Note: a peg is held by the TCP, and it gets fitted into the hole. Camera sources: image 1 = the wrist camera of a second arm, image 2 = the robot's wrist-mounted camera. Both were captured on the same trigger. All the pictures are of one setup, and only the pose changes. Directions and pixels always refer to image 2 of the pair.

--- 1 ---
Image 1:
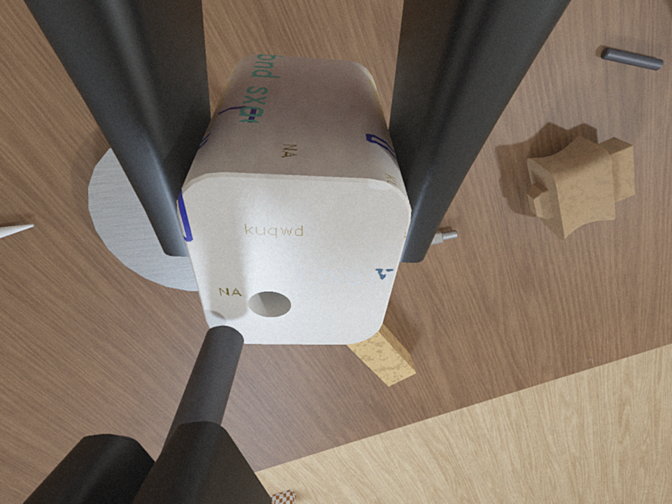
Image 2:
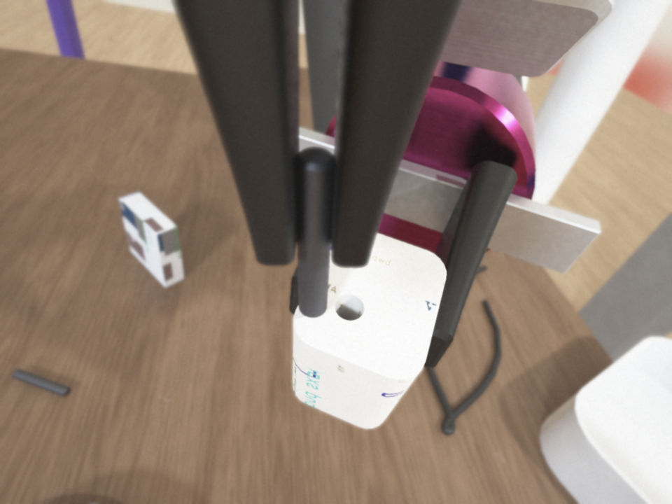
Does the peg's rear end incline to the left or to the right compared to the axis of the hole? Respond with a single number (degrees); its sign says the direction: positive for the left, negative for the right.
3
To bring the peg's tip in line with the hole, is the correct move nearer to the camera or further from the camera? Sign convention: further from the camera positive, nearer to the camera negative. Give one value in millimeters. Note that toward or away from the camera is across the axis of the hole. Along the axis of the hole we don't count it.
2.9
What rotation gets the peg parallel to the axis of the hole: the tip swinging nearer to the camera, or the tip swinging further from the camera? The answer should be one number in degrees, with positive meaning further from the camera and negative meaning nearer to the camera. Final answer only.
7
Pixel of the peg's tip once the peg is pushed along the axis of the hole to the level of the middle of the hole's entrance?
[312, 313]

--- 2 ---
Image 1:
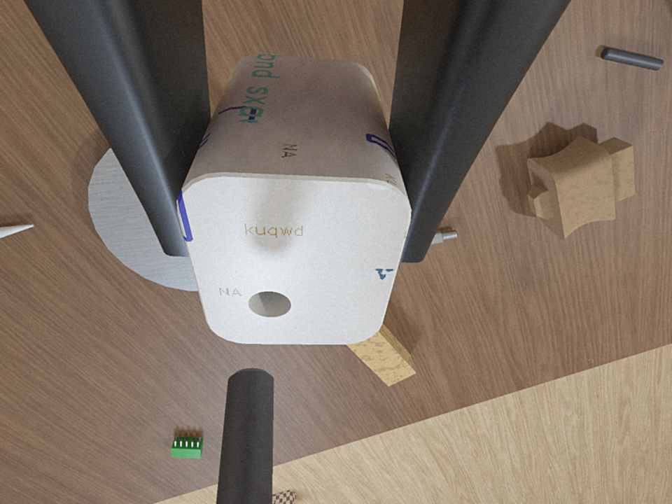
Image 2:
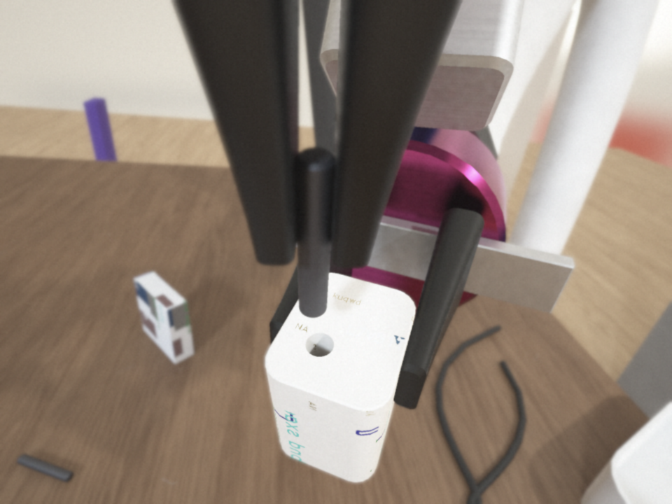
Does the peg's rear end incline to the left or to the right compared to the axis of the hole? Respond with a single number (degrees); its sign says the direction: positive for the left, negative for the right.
-2
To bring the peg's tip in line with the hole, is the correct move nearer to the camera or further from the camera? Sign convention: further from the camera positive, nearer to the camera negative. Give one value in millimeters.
-0.6
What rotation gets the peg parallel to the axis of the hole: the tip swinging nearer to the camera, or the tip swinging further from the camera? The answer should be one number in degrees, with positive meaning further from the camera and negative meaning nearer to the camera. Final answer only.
-4
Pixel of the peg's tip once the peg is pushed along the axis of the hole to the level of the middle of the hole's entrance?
[314, 342]

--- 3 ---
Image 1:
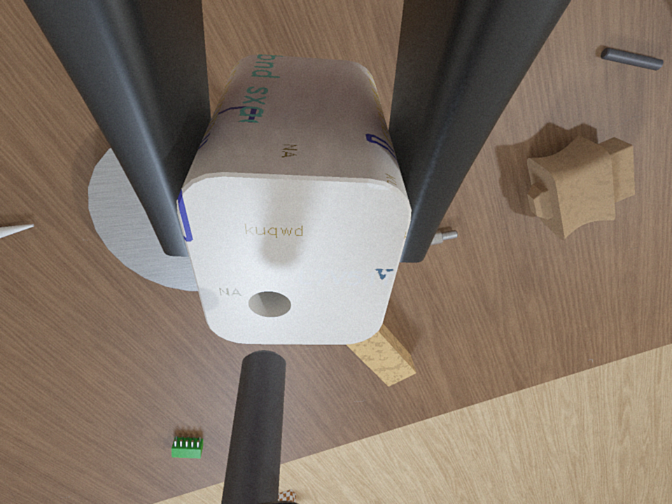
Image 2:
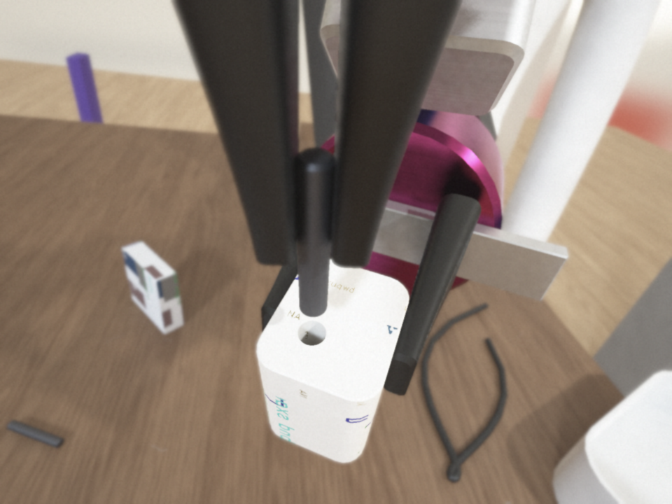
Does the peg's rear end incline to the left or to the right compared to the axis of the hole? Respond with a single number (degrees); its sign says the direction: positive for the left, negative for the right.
0
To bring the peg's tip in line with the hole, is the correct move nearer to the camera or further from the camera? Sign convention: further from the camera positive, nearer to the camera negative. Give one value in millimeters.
-0.1
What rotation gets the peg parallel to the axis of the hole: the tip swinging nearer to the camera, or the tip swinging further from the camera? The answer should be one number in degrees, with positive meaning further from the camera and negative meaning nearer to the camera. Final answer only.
0
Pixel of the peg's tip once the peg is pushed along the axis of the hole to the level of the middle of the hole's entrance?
[312, 332]

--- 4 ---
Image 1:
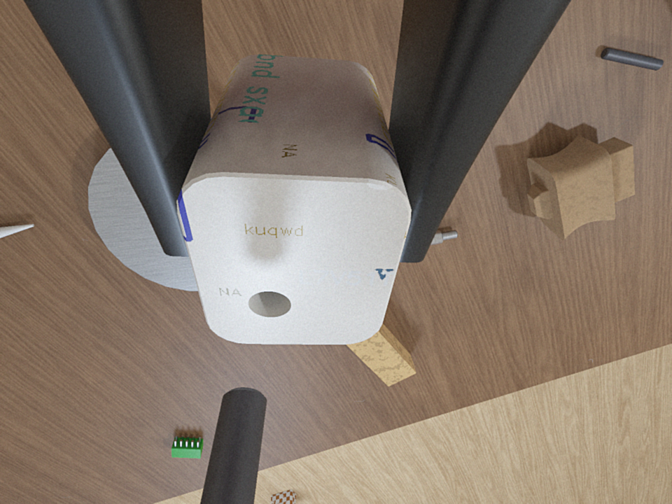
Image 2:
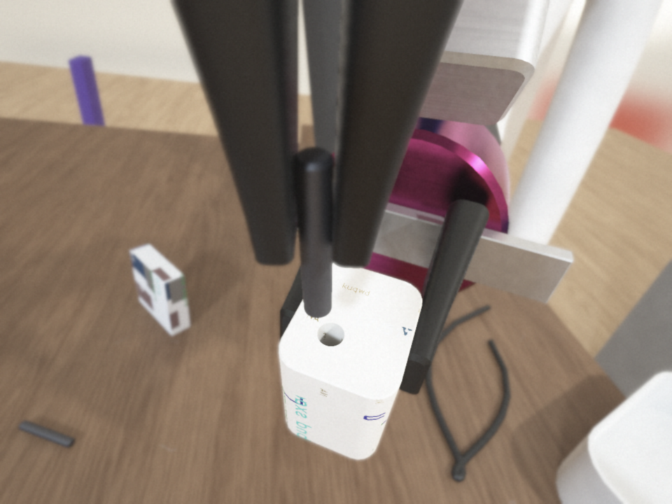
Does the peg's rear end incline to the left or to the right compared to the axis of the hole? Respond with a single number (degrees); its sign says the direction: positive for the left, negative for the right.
2
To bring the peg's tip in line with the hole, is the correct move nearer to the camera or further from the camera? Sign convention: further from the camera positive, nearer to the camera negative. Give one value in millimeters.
2.1
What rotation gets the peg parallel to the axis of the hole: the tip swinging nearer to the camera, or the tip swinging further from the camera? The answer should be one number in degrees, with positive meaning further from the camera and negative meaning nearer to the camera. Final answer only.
0
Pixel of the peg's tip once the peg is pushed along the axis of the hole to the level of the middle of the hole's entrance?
[316, 341]

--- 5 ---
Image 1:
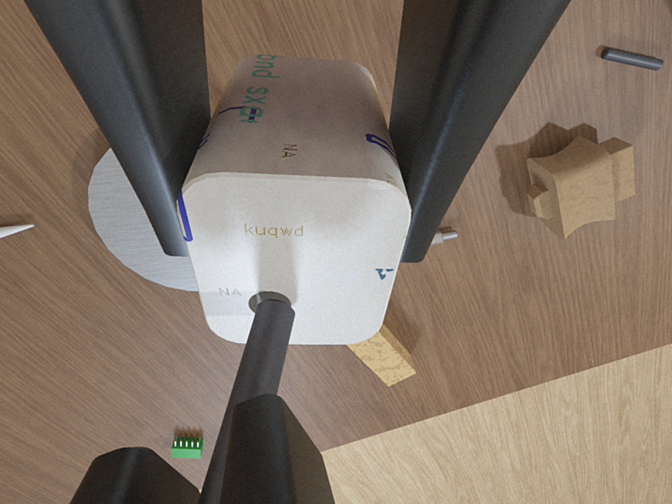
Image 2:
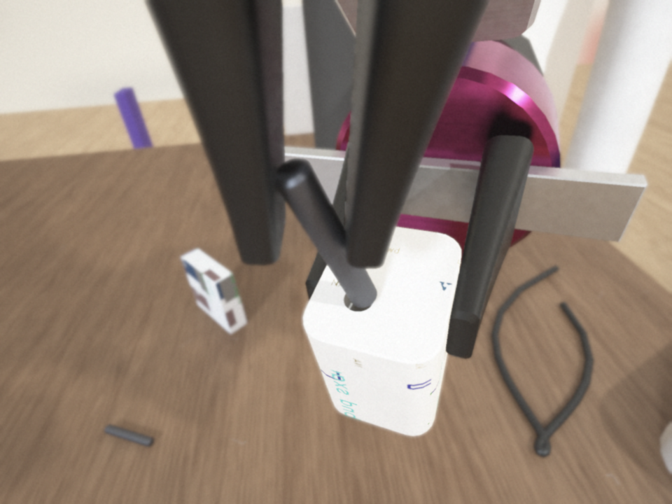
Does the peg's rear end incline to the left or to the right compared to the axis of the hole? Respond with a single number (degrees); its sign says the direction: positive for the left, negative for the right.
12
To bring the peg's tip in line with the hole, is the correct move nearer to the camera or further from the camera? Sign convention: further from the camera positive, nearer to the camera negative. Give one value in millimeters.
0.2
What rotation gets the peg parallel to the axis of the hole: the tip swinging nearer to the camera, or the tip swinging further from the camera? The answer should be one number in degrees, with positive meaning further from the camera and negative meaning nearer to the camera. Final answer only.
-4
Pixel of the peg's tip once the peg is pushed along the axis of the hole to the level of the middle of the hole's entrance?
[364, 298]
